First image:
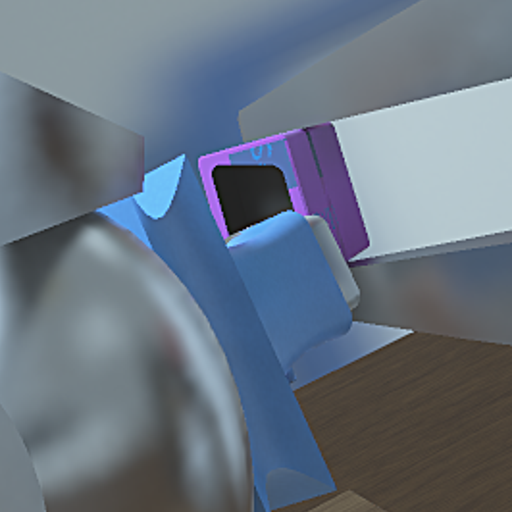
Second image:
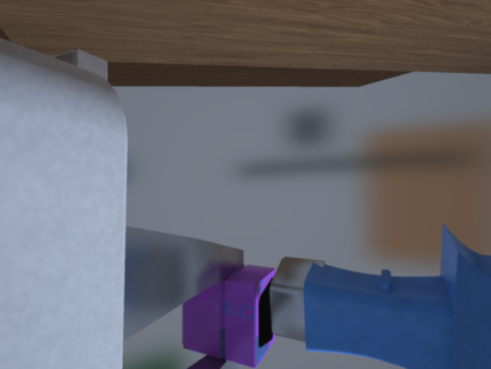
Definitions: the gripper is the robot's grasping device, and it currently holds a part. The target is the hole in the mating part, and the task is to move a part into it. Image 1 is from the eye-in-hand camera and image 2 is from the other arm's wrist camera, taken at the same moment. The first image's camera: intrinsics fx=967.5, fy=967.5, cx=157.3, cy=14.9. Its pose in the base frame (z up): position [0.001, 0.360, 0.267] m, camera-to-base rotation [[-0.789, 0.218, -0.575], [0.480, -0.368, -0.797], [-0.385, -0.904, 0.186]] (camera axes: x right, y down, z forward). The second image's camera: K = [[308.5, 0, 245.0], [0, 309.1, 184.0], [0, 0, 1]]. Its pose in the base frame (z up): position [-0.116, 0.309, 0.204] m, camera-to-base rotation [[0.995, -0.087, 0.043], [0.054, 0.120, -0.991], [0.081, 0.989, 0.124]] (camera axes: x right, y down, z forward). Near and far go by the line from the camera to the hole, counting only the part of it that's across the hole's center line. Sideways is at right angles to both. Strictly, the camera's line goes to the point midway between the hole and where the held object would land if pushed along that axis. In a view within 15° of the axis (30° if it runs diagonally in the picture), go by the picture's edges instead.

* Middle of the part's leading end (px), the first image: (310, 270)
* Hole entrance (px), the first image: (258, 216)
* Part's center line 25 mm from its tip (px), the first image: (250, 307)
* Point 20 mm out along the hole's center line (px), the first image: (211, 236)
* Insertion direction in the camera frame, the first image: [0.49, 0.01, 0.87]
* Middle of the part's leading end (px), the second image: (278, 298)
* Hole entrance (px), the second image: (266, 314)
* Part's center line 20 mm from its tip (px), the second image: (350, 310)
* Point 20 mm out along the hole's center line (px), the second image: (327, 326)
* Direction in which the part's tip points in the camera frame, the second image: [-0.91, -0.01, 0.42]
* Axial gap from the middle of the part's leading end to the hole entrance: 8 mm
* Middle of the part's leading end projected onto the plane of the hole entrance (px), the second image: (254, 294)
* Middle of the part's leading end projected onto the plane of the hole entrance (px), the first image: (324, 260)
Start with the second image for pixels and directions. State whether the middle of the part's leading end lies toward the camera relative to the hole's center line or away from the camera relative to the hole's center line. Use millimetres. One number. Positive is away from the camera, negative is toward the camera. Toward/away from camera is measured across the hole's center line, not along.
-13
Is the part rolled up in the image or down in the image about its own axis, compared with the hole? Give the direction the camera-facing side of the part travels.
Down
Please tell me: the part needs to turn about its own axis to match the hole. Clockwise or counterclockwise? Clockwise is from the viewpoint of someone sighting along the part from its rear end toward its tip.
Clockwise
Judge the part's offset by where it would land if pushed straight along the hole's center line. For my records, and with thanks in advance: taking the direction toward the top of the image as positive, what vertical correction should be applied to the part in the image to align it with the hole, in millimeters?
-5 mm
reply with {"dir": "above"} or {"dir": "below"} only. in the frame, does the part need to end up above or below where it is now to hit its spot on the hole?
{"dir": "below"}
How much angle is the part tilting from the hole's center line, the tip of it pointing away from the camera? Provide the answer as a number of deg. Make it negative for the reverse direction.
0
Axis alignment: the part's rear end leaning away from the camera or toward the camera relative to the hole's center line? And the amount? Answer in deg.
0 degrees
